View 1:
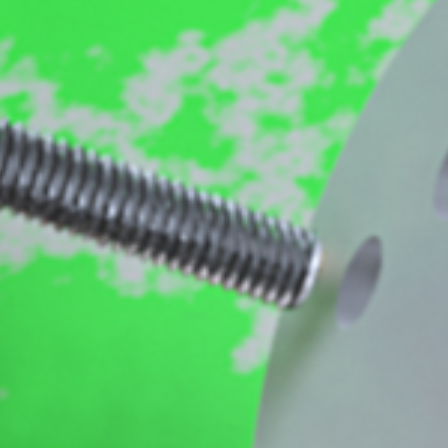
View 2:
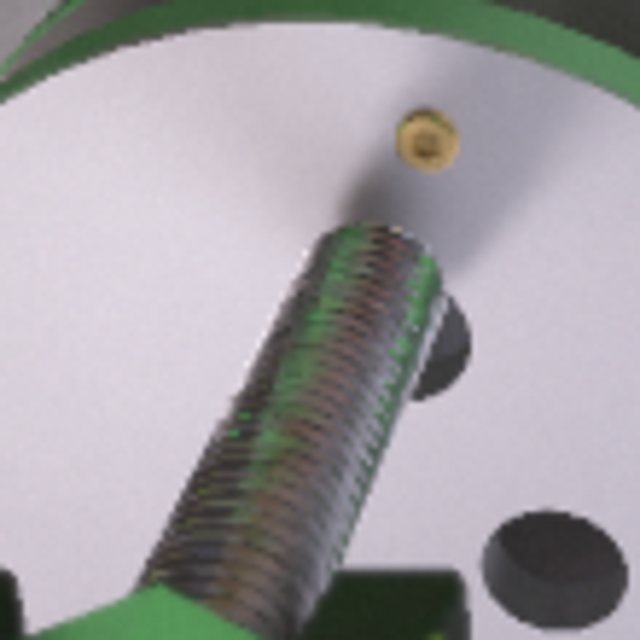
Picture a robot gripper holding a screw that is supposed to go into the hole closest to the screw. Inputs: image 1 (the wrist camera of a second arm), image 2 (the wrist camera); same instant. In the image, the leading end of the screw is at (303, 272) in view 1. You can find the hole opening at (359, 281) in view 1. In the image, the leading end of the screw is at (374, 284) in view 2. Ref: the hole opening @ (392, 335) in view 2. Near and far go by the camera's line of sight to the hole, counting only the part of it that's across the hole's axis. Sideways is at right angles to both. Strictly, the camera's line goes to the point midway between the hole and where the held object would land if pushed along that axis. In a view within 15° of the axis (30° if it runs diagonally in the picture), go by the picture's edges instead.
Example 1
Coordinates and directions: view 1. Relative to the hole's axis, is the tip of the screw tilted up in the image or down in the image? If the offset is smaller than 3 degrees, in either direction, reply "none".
none
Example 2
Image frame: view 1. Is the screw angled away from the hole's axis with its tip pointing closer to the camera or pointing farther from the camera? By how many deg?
0 degrees
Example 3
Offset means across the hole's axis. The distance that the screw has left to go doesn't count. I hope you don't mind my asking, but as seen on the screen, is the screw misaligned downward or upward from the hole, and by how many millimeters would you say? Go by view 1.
Downward, 1.2 mm
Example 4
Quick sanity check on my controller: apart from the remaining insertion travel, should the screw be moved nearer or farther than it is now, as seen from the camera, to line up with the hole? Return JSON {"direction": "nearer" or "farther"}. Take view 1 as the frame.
{"direction": "nearer"}
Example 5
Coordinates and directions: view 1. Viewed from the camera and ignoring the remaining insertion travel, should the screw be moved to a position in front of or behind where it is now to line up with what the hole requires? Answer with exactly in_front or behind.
in_front
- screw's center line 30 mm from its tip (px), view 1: (48, 181)
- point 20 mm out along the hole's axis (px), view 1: (192, 221)
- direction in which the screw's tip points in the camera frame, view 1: [0.82, 0.31, 0.49]
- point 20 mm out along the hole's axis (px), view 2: (327, 487)
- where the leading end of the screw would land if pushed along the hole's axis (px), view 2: (388, 254)
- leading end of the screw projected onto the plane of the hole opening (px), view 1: (337, 285)
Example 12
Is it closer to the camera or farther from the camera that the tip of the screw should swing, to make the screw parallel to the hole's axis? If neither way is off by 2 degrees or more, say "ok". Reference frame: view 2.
ok
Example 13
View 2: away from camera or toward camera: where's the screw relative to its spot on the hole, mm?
toward camera, 5.8 mm
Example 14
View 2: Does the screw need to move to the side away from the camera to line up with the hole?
Yes
